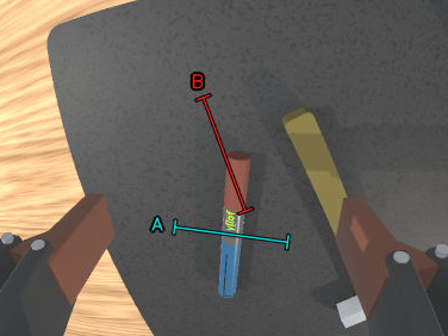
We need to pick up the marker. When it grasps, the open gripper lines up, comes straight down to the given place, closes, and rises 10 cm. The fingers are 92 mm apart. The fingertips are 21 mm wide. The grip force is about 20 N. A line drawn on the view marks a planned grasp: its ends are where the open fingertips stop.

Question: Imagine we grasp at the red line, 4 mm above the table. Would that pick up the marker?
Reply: No.
